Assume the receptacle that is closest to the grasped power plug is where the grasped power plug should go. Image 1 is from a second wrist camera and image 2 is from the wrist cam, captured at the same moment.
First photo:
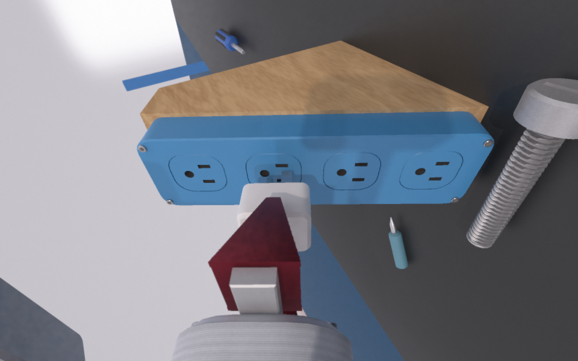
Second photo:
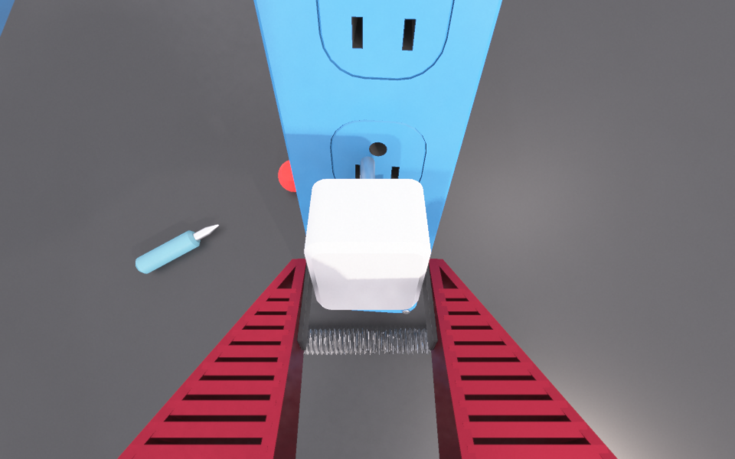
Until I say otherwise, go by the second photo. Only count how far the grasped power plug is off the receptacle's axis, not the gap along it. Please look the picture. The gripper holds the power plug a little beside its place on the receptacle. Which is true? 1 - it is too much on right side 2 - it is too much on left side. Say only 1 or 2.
2

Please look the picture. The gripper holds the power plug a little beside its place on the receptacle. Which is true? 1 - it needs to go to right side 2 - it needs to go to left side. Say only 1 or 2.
1

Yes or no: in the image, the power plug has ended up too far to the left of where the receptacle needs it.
Yes

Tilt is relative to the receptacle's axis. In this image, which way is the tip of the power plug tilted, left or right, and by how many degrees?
Left, 3.7 degrees

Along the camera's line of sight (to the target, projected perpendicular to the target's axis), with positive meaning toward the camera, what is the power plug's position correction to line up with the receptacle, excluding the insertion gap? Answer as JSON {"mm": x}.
{"mm": 3}

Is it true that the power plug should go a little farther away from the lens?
No

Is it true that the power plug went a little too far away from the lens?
Yes
